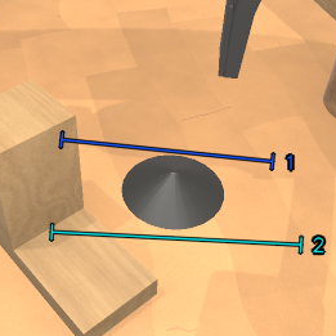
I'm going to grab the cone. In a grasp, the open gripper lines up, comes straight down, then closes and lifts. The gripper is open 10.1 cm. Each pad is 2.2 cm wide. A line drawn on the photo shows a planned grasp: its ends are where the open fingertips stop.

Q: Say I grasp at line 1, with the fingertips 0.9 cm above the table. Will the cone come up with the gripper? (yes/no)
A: no
